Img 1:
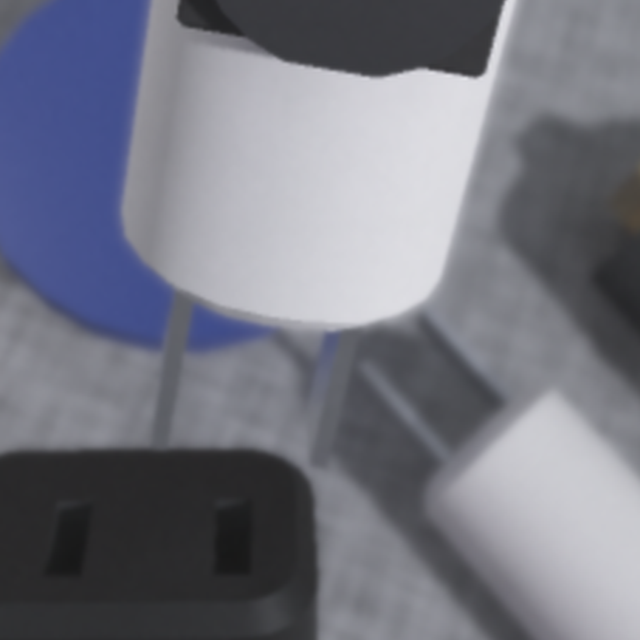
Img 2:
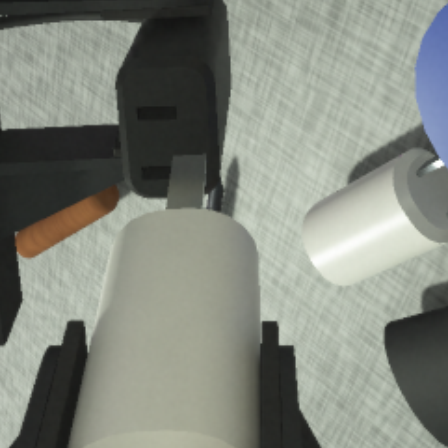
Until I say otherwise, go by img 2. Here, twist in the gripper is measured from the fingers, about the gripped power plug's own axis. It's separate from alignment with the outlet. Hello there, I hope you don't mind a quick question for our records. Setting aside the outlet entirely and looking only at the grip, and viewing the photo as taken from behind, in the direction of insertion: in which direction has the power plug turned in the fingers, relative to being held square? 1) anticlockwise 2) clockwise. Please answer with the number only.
1

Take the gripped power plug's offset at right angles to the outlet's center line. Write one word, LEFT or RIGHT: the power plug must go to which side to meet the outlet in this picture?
LEFT

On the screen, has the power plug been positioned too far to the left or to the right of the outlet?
It has been positioned too far to the right.

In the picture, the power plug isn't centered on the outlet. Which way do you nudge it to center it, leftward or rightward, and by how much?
Leftward, 8.2 mm

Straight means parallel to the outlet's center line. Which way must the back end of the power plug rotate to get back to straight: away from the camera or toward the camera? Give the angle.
Toward the camera, 9°

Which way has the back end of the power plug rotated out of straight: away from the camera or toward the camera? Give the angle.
Away from the camera, 9°

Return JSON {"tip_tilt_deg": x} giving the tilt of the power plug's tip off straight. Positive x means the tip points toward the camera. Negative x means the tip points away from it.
{"tip_tilt_deg": 9}

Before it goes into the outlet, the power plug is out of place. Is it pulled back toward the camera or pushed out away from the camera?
Pushed out

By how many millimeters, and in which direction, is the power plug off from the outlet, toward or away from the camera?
4.6 mm away from the camera

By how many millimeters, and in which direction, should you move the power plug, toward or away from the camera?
4.6 mm toward the camera

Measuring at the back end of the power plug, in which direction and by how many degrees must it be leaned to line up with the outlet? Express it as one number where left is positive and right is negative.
+4°

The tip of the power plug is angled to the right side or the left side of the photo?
It is angled to the left side.

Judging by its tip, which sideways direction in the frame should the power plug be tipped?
Right
